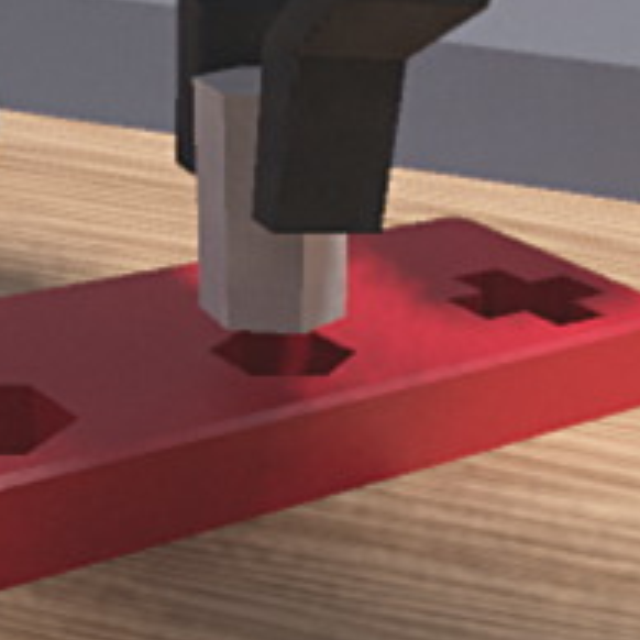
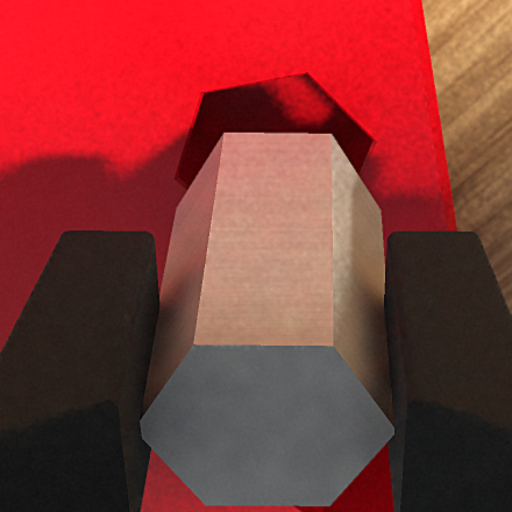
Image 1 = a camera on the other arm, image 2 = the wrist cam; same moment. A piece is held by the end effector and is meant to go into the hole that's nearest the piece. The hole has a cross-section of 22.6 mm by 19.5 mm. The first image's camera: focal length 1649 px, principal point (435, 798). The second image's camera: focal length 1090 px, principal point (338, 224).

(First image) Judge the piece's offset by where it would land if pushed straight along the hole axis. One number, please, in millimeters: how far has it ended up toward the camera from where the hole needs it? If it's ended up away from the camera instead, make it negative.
+1.3 mm

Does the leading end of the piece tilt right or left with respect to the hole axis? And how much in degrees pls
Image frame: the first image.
right, 1°

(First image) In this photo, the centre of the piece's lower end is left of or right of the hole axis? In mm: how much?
left, 1.7 mm

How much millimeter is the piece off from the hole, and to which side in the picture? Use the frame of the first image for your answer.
1.7 mm to the left

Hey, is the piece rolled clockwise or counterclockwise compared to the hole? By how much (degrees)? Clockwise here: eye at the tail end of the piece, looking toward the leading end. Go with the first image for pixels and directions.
clockwise, 12°

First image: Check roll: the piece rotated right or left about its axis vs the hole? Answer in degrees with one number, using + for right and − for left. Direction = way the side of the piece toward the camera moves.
-12

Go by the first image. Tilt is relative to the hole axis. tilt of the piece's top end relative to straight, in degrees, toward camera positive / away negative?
-2°
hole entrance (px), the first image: (282, 350)
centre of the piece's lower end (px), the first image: (272, 311)
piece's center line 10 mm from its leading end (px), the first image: (272, 244)
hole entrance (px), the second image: (274, 160)
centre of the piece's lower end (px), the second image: (278, 209)
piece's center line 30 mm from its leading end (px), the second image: (267, 408)
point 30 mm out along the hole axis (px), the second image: (272, 338)
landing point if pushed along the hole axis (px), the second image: (279, 175)
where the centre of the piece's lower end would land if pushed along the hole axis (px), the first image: (272, 353)

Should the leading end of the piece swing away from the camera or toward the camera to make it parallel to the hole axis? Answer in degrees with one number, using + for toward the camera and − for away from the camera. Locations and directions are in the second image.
0

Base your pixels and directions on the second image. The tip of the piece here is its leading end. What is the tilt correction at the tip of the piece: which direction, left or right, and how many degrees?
Left, 2°

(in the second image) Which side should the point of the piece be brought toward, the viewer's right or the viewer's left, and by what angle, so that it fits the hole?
The viewer's left, 2°
